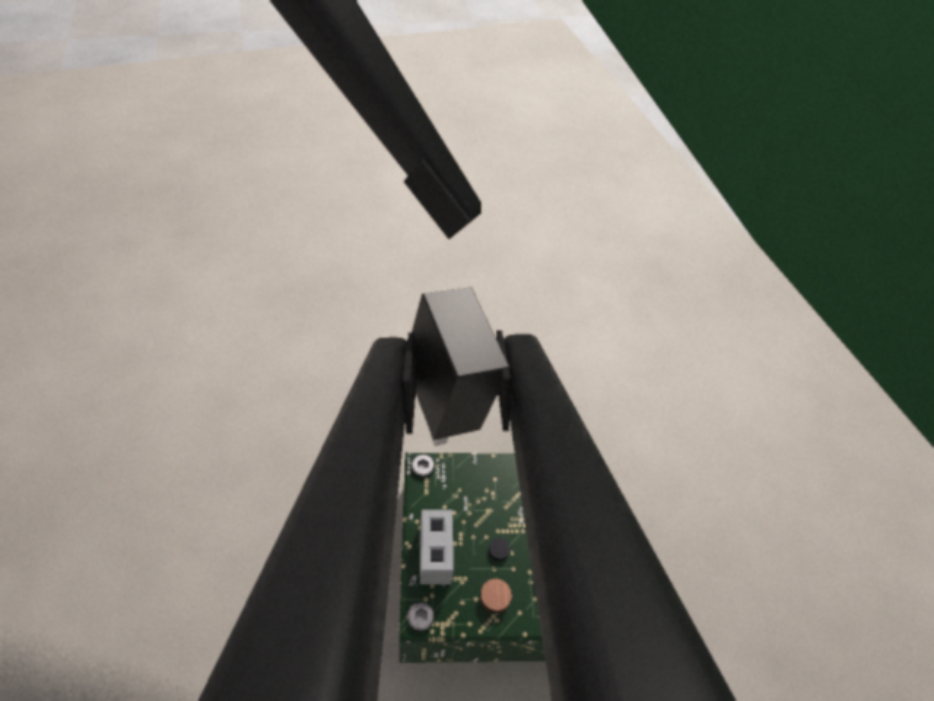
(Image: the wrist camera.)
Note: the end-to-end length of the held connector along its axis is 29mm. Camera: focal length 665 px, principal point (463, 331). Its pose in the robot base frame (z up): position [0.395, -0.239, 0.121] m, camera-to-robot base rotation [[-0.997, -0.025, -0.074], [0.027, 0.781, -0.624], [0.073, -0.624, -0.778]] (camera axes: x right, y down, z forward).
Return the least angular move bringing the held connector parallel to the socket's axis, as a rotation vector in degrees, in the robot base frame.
[0, 9, 0]
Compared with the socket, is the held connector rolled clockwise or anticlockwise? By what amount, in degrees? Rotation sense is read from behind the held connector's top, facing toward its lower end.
19 degrees anticlockwise
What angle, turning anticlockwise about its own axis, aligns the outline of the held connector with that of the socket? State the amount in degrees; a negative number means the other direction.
-19
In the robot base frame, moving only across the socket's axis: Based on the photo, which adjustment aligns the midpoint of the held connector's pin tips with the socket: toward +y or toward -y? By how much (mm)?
0.3 mm +y
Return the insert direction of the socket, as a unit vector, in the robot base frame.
[0.00, 0.00, -1.00]
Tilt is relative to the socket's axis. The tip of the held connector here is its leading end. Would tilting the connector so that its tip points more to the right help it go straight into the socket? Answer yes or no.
yes
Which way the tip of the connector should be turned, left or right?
It should be turned to the right.
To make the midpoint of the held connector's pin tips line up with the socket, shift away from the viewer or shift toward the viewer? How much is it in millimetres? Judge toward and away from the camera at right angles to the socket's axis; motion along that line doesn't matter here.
0.0 mm
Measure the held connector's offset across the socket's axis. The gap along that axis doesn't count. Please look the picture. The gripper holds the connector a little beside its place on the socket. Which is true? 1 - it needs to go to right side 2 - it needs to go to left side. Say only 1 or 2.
1
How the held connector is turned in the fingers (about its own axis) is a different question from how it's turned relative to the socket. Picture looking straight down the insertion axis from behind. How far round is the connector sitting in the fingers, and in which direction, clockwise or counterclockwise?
19° counterclockwise
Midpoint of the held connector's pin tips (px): (431, 421)
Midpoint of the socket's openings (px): (437, 539)
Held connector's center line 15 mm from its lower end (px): (447, 377)
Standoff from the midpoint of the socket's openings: 58.3 mm
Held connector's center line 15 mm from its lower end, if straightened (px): (434, 376)
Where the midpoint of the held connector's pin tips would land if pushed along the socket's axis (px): (423, 538)
